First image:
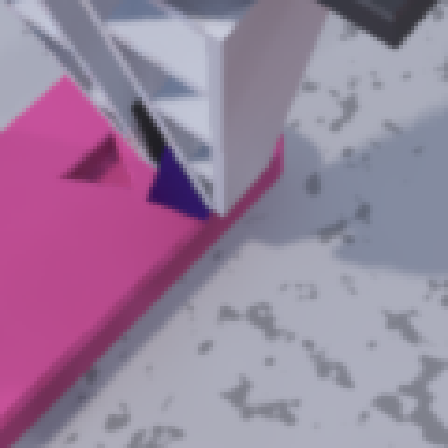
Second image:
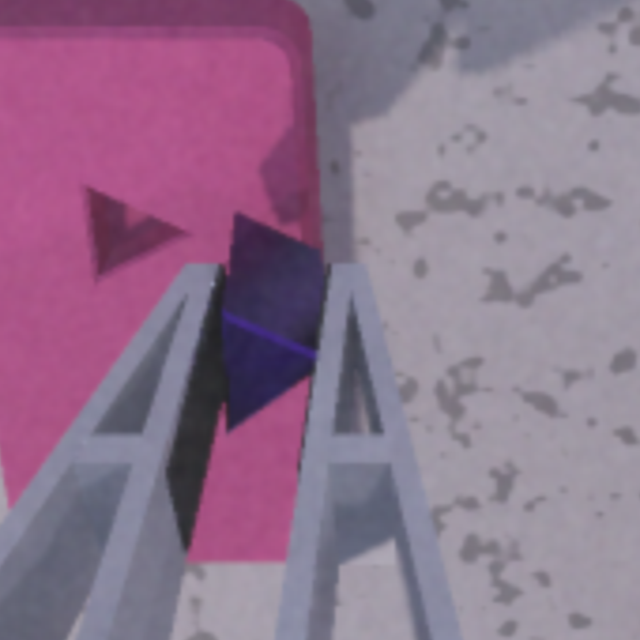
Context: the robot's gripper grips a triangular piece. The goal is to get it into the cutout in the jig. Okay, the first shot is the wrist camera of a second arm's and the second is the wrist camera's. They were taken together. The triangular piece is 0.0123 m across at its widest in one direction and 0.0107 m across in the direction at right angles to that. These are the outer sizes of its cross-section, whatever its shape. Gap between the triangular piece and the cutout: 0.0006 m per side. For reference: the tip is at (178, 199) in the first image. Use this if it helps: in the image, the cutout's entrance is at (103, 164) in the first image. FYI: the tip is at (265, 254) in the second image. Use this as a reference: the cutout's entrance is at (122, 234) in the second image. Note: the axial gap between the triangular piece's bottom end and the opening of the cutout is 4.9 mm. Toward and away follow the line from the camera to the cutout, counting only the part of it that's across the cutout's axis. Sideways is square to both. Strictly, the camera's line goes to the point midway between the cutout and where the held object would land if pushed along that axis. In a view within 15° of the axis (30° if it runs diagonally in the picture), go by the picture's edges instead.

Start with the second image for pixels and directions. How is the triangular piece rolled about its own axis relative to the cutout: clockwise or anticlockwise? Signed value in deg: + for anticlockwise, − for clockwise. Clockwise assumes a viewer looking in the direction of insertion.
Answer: 0
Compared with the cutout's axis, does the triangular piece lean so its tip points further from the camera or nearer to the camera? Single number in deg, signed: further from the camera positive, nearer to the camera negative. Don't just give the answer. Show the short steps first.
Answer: Tip at (265, 254)
20 mm back along its center line: (262, 333)
If it were straight, that would be at (228, 388)
The difference has a component of 52.1 px nearer to the camera
At about 7.53 px/mm, that's 52.1 / 7.53 = 6.9 mm
Its tail end leans asin(6.9 / 20) = 20° that way, so its tip points further from the camera
Answer: 20
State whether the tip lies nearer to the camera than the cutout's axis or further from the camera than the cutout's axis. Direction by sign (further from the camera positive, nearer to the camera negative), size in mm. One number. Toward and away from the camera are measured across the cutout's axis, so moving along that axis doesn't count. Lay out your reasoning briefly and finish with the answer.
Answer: The second image: tip at (265, 254), cutout at (122, 234)
The first image: tip at (178, 199), cutout at (103, 164)
Let g be the gap along the axis, d the offset away from the second image's camera, and s the offset to the right in the second image
s ≈ 18.1 mm
In the second image it looks -3.9 mm out along the axis: 0.68 g + 0.73 d - 0.07 s = -3.9
In the first image it looks 12.7 mm across the axis (right is positive): -0.96 d + 0.27 s = 12.7
Solving: g = 4.9 mm, d = -8.1 mm
Answer: -8.1
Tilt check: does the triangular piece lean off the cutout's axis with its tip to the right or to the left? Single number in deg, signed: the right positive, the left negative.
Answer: -3
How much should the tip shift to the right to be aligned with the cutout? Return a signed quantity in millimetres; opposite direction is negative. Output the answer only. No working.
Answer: -18.1
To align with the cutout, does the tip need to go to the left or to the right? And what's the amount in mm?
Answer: left, 18.1 mm
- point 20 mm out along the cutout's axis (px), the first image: (89, 99)
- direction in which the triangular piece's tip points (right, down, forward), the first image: [-0.32, 0.51, 0.80]
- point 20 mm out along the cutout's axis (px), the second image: (62, 357)
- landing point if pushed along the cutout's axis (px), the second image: (272, 228)
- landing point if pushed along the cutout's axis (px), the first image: (180, 214)
